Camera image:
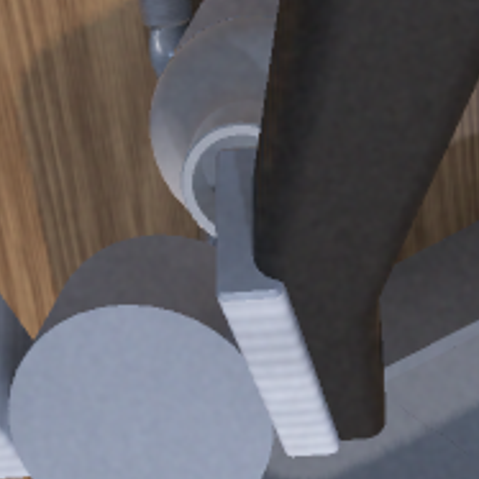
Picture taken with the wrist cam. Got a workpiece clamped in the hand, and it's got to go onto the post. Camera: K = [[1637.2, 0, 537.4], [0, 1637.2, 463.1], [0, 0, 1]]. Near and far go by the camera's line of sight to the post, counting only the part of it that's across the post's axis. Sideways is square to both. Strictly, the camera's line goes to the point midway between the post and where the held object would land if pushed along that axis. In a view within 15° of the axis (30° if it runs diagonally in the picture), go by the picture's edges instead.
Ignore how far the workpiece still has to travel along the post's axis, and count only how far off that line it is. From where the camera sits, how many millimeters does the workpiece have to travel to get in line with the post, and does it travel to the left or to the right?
2.2 mm, to the right
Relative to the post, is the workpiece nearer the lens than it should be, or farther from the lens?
Nearer
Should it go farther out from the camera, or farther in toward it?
Farther out from the camera, 4.8 mm.
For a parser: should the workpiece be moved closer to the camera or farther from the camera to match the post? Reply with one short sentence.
It should be moved farther from the camera.
